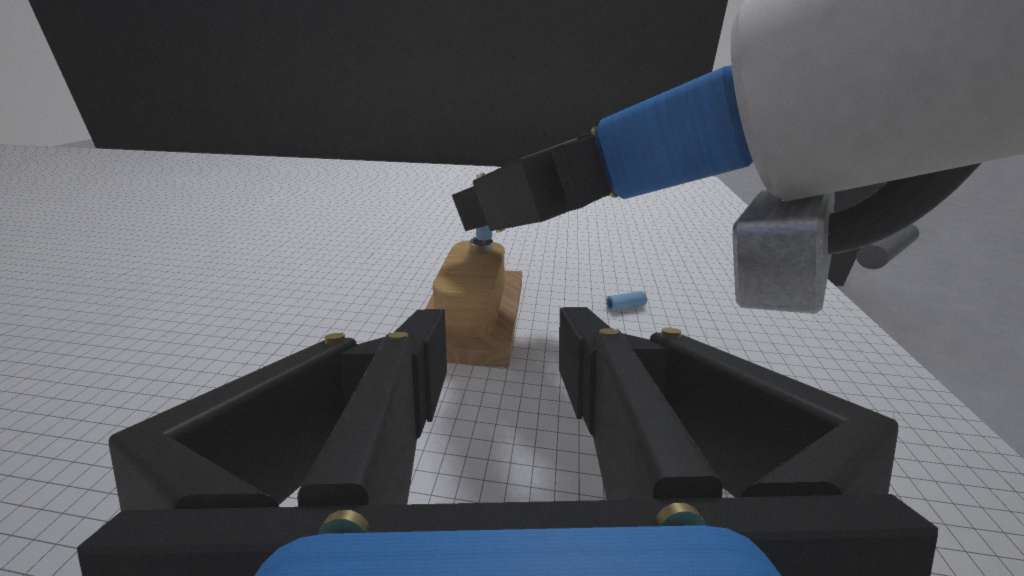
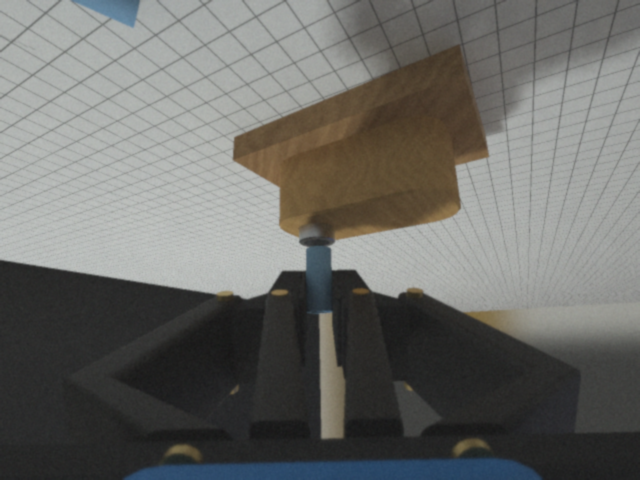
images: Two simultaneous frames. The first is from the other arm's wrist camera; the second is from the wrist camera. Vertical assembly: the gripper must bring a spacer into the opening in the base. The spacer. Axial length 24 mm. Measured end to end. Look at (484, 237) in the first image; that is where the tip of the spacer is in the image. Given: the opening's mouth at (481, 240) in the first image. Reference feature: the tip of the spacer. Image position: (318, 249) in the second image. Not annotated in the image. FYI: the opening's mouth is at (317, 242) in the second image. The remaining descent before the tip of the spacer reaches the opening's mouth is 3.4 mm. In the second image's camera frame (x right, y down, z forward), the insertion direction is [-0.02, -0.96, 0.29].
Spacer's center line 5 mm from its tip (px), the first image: (484, 229)
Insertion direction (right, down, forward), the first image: [-0.01, 0.88, 0.48]
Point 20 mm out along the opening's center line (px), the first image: (480, 209)
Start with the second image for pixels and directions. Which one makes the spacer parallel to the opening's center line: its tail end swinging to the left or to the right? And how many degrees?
0.0°
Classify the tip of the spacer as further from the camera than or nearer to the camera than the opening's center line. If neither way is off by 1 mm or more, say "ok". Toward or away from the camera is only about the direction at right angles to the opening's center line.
Nearer
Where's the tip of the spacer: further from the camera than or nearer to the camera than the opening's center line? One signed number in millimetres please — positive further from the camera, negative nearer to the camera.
-2.8
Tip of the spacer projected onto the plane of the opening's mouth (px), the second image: (318, 240)
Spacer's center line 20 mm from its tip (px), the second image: (319, 302)
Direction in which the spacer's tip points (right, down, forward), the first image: [-0.01, 0.88, 0.48]
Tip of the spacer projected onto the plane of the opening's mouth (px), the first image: (484, 242)
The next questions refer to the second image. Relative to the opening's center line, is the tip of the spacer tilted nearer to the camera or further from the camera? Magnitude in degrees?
0.0°
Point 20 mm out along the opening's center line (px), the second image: (317, 293)
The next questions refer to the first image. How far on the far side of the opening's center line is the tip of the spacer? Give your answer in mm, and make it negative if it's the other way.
-2.3
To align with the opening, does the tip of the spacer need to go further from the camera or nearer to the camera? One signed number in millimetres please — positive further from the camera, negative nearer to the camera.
2.3
